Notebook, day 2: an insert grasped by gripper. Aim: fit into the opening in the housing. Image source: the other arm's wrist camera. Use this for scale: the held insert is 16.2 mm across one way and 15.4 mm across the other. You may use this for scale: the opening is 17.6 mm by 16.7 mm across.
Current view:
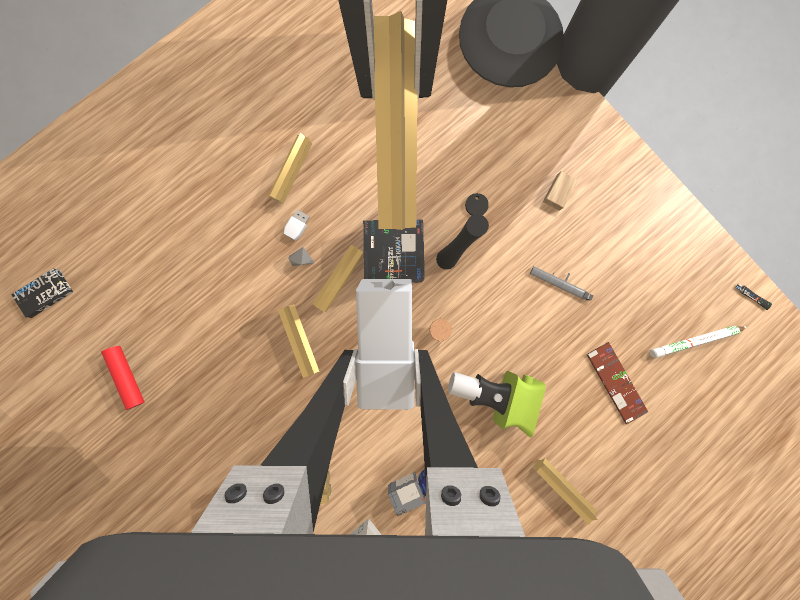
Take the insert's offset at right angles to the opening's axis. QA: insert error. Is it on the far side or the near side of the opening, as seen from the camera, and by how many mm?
Near side, 4.5 mm

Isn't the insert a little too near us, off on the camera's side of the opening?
Yes

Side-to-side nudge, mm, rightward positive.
-4.9 mm

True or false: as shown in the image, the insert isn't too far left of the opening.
True

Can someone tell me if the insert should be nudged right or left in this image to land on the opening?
It should be nudged left.
